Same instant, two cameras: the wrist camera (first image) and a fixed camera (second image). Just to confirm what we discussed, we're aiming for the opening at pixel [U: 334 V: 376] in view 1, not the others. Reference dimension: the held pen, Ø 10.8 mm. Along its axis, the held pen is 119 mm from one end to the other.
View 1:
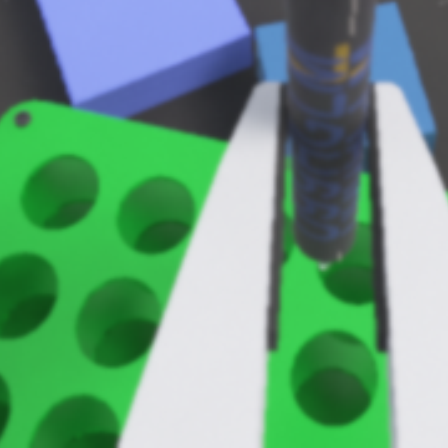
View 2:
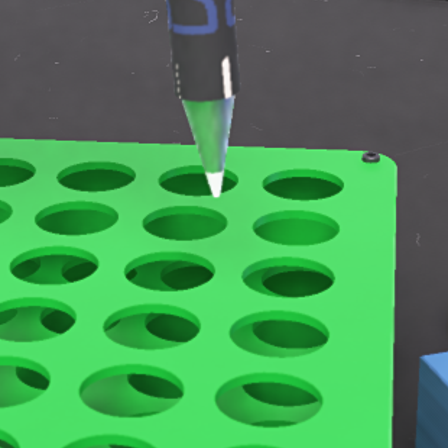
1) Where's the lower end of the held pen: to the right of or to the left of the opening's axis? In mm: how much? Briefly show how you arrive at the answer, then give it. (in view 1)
Bottom at (323, 266), opening at (334, 376)
Gap along the axis ≈ 22.8 mm
Pushed straight in, it lands at (322, 312)
Its miss has a component of 13.2 px to the left
Scale that way ≈ 5.13 px/mm
Offset = 13.2 / 5.13 = 2.6 mm
Answer: 2.6 mm left
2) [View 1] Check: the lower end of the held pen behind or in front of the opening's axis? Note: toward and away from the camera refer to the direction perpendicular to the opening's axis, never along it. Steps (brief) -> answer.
View 1: bottom at (323, 266), opening at (334, 376)
View 2: bottom at (216, 195), opening at (151, 326)
Let g be the gap along the axis, d the offset away from view 1's camera, and s the offset to the right in view 1
s ≈ -2.6 mm
In view 1 it looks 17.5 mm out along the axis: 0.29 g + 0.96 d + 0.02 s = 17.5
In view 2 it looks 21.6 mm out along the axis: 0.88 g + 0.01 d - 0.47 s = 21.6
Solving: g = 23.0 mm, d = 11.3 mm
Answer: Behind
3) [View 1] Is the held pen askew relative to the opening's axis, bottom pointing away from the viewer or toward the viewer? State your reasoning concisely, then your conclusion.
If it were straight, the held pen would be seen about 21° from end-on
It's seen about 17° from end-on
Its top leans 21 - 17 = 4° toward the viewer, so its bottom points away from the viewer
Answer: Away
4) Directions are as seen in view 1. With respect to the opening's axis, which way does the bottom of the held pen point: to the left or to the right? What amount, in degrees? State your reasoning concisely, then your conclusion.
Bottom at (323, 266)
50 mm back along its center line: (326, 155)
If it were straight, that would be at (326, 132)
The difference has a component of 1.2 px to the right
At about 6.69 px/mm, that's 1.2 / 6.69 = 0.2 mm
Its top leans asin(0.2 / 50) = 0° that way
Answer: 0 deg
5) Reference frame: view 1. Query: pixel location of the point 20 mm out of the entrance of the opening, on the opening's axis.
(335, 339)
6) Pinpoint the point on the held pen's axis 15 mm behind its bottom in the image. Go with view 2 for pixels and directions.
(209, 112)
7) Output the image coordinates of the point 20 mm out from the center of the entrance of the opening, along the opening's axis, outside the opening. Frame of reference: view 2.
(149, 219)
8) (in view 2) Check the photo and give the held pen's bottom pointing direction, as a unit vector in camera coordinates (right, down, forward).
[0.11, 0.92, 0.38]
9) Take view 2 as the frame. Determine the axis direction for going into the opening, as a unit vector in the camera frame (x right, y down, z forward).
[0.04, 0.92, 0.38]
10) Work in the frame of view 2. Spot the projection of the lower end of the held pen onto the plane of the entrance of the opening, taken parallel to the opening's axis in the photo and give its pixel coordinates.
(217, 316)
